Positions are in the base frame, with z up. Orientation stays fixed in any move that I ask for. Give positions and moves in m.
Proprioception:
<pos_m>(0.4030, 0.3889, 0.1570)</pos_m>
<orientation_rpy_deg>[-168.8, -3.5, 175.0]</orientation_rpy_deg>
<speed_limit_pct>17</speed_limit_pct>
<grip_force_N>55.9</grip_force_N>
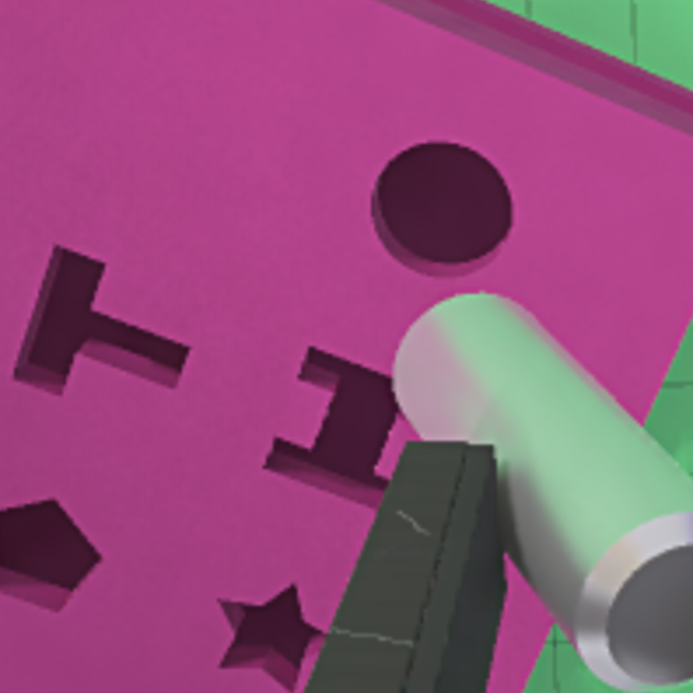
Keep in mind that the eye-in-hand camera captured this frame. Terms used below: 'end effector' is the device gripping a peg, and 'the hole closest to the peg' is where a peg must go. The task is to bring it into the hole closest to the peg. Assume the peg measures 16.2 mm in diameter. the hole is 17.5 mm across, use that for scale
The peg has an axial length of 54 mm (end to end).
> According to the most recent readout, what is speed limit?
17%
